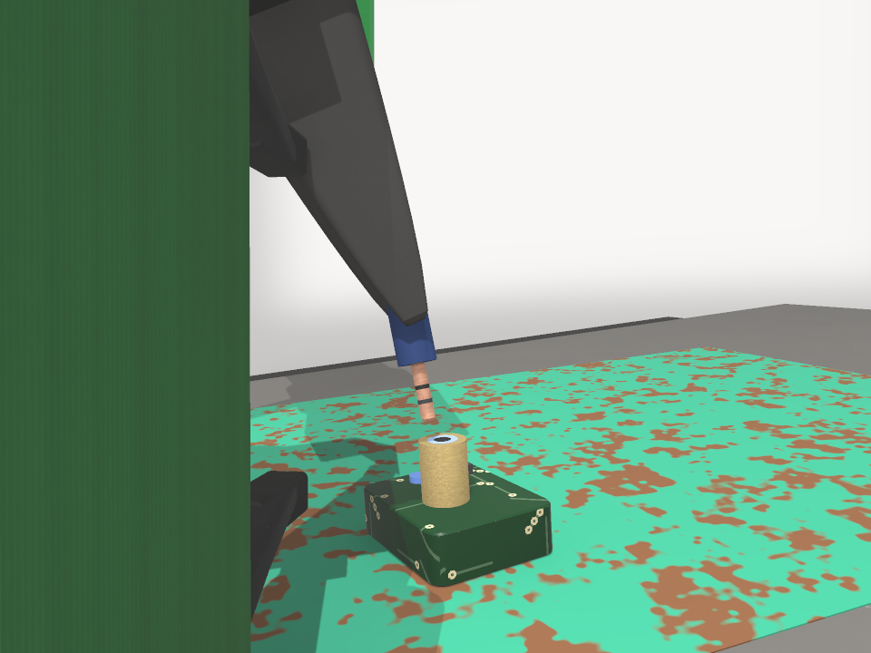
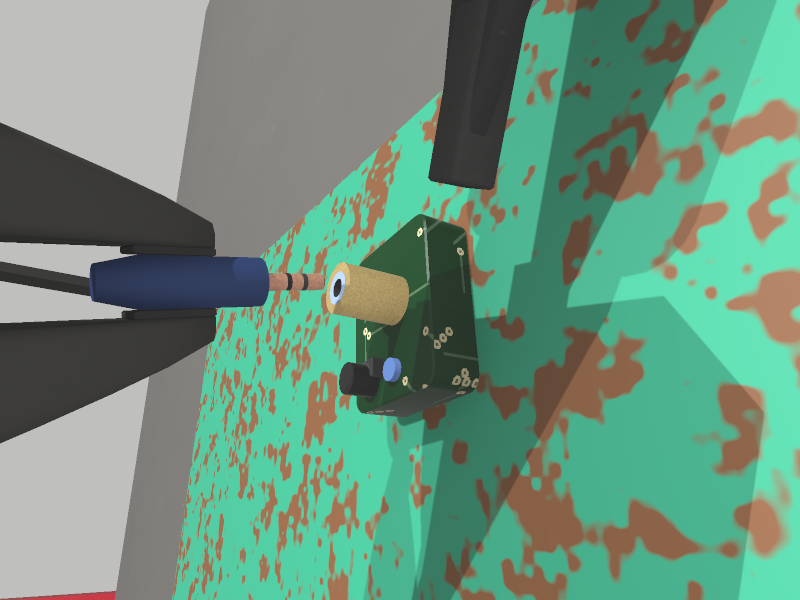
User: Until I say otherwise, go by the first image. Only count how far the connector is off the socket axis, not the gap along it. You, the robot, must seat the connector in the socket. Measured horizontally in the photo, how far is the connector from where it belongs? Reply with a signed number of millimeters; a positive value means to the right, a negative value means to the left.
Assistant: -3.0 mm
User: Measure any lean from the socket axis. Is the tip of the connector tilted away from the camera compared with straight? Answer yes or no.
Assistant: no
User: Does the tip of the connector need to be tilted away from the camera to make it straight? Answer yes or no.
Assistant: yes
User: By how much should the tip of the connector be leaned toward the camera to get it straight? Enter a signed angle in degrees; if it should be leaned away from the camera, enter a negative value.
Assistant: -11°
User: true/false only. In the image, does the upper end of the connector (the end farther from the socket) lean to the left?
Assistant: true
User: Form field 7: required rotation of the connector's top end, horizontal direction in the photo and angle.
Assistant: Right, 8°
